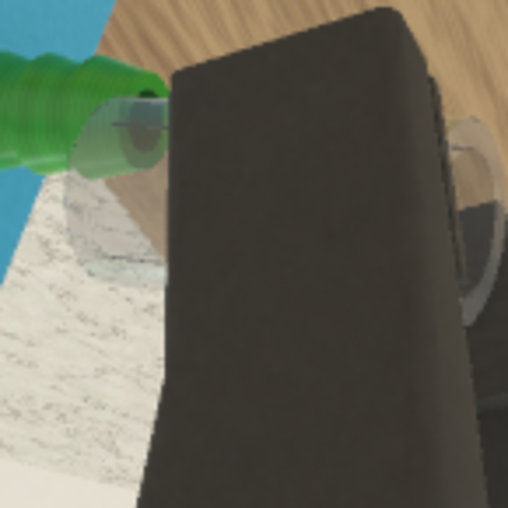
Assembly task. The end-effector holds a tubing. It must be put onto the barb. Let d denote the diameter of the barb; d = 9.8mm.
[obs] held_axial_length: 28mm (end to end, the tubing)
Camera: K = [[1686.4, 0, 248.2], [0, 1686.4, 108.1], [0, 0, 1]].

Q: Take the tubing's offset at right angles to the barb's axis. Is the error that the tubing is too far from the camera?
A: No
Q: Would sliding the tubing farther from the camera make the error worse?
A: No
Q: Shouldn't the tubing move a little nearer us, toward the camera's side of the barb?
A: No
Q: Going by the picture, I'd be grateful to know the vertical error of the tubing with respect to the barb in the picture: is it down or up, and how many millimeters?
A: Down, 5.4 mm
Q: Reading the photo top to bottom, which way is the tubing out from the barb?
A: Toward the bottom
